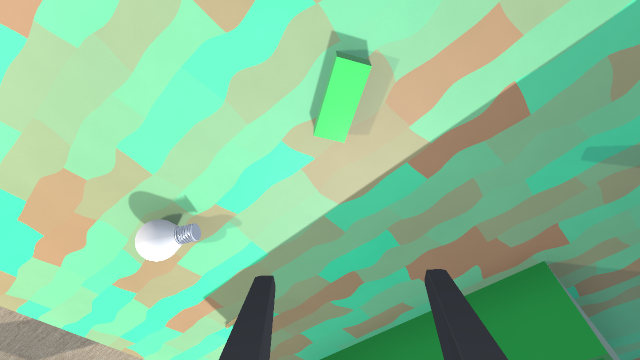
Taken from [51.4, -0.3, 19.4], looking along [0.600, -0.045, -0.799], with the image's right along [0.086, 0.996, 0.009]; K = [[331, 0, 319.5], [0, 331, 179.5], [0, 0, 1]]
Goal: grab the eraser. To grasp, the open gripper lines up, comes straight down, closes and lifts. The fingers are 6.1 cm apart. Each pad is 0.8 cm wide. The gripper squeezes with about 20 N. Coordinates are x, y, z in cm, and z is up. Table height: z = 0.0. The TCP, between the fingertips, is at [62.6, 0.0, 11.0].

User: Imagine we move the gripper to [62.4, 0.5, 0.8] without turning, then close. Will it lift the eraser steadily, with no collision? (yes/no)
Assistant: no

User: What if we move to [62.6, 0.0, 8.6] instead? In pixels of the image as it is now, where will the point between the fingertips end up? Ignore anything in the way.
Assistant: [345, 233]
